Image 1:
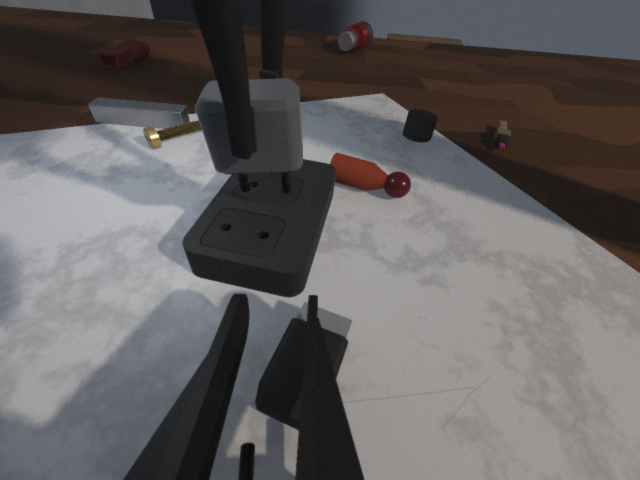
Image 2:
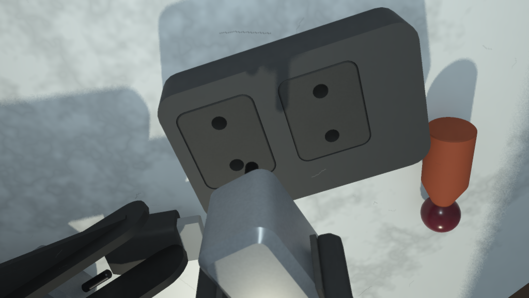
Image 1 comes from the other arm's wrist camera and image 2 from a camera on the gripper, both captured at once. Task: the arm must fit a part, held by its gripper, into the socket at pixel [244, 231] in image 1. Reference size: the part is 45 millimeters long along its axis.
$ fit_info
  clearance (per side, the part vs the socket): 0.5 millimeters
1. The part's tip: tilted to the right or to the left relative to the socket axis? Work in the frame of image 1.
right
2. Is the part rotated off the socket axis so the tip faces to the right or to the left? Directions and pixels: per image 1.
right
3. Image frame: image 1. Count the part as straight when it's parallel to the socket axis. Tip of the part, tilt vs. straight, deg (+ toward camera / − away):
-3°
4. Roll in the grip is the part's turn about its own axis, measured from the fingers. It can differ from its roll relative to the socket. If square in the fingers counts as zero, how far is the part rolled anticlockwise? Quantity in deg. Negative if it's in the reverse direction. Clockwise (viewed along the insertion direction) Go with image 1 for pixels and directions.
15
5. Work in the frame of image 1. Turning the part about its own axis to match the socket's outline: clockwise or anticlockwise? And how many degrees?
clockwise, 14°
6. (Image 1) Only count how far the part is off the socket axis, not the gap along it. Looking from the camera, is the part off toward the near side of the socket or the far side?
Far side
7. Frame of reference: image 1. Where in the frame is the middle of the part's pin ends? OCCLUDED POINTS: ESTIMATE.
(266, 189)
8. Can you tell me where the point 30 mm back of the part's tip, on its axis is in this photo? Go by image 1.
(255, 129)
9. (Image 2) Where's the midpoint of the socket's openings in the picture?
(228, 144)
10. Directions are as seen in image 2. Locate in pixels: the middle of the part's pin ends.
(267, 187)
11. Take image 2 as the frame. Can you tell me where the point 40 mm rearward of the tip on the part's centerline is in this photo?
(266, 278)
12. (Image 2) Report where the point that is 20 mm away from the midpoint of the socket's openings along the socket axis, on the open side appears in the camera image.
(229, 177)
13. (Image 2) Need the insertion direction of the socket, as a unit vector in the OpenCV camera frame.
[-0.10, -0.53, 0.84]
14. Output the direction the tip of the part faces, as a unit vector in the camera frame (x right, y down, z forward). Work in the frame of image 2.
[0.01, -0.50, 0.87]
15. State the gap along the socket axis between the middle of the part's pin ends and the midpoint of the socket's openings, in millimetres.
19.4 mm
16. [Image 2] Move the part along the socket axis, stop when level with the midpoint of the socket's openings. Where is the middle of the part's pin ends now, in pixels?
(262, 155)
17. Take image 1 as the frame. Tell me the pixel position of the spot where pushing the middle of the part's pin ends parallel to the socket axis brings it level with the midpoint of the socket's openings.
(268, 220)
